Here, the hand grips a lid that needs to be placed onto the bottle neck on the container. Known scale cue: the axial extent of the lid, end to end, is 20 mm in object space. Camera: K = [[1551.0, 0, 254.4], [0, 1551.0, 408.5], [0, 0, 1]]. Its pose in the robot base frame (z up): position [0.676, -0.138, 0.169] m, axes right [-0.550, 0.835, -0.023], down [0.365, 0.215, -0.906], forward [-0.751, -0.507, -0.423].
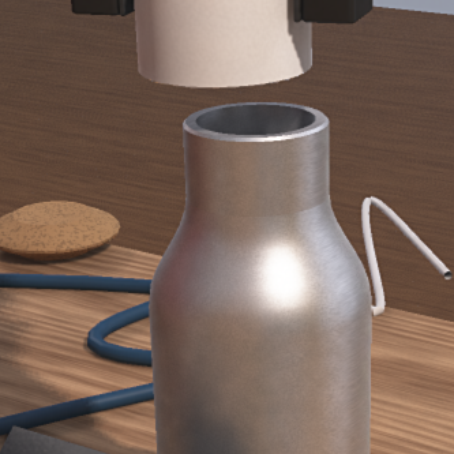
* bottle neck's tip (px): [255, 119]
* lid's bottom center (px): [225, 67]
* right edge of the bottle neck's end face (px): [325, 117]
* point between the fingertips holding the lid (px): [220, 12]
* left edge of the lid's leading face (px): [138, 70]
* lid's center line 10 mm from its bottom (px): [223, 22]
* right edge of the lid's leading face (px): [311, 64]
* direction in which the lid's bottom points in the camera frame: [0.03, 0.90, 0.43]
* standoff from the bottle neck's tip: 11 mm
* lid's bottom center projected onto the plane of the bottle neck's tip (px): [226, 116]
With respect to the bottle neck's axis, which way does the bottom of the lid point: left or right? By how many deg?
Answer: right, 0.5°
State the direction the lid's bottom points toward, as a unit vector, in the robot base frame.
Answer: [-0.01, 0.00, -1.00]
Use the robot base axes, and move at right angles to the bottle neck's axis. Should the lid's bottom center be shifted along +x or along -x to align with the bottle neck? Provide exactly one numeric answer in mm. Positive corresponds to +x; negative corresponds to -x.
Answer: -1
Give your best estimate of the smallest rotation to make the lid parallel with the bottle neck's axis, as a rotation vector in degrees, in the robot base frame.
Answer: [0, 0, 0]
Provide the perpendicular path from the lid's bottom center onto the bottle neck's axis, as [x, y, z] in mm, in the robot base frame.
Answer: [-1.2, 7.0, 0.0]
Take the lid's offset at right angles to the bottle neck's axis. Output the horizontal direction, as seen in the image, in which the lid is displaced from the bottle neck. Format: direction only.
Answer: left
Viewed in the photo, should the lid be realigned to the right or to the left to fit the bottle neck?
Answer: Right
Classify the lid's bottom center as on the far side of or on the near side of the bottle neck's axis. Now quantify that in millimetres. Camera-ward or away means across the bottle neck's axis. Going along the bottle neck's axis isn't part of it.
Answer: far side, 3 mm
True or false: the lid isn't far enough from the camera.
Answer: False
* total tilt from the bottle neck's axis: 0.5°
